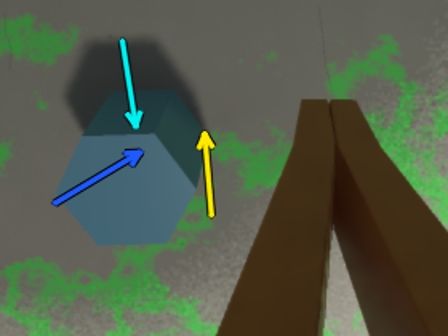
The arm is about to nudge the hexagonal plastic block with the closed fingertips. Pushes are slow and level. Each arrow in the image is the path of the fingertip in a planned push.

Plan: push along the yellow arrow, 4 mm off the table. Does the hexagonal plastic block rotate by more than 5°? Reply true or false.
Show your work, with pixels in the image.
The push goes from (211, 215) to (204, 134).
In the image, it goes mostly up.
The center of mass is at (137, 163). Projected to the push's height, it's at (146, 144).
The push's line passes right of the center of mass.
Pushing up, right of the center of mass, turns it counterclockwise.
Answer: true
